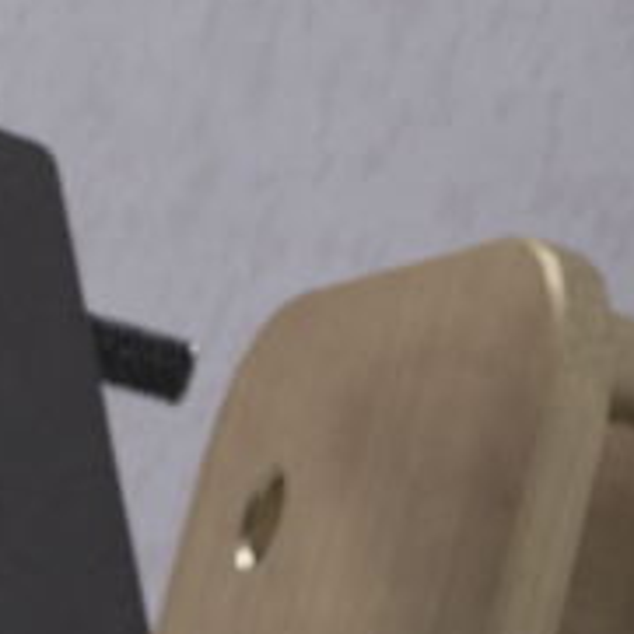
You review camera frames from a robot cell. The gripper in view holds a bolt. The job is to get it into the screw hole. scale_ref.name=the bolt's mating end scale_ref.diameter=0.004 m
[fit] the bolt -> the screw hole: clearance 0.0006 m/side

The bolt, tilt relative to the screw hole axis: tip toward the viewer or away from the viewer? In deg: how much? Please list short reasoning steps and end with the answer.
If it were straight, the bolt would be seen about 73° from end-on
It's seen about 77° from end-on
Its tail end leans 77 - 73 = 4° away from the viewer, so its tip points toward the viewer
Answer: Toward, 4°
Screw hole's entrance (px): (261, 517)
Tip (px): (186, 375)
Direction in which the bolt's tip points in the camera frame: [0.95, 0.29, 0.10]
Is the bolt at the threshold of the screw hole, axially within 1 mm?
No
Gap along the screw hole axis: 6.1 mm
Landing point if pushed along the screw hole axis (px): (287, 409)
